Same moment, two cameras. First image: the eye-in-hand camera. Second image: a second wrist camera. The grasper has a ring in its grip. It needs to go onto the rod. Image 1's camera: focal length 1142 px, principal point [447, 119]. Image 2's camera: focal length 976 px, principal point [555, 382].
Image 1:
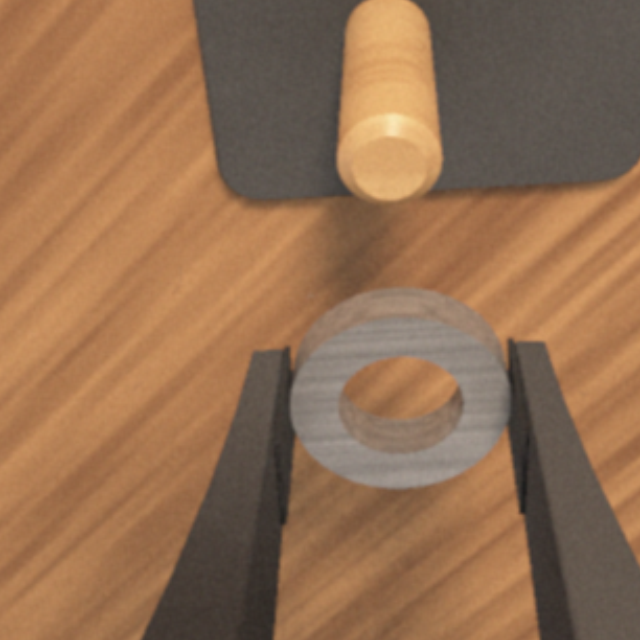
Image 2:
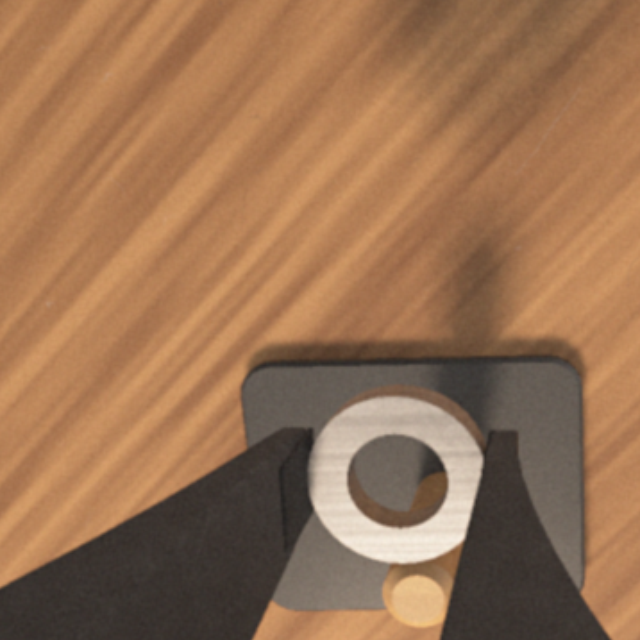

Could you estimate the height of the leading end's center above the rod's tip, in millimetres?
6.0
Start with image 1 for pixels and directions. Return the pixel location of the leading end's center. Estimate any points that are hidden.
[400, 373]
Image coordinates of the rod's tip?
[389, 168]
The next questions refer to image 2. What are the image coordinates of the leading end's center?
[404, 466]
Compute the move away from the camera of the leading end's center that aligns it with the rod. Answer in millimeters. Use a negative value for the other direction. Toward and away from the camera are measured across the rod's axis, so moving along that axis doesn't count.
+26.2
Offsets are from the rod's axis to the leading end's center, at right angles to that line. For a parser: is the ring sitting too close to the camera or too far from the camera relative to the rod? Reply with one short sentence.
It is too close to the camera.
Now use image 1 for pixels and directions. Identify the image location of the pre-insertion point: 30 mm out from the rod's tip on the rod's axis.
[392, 314]
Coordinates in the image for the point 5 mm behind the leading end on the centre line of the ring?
[400, 398]
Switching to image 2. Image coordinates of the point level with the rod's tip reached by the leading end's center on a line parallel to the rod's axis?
[409, 452]
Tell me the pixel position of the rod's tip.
[418, 599]
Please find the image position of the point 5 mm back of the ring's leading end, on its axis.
[399, 478]
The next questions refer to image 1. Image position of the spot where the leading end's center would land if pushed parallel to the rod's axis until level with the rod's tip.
[399, 344]
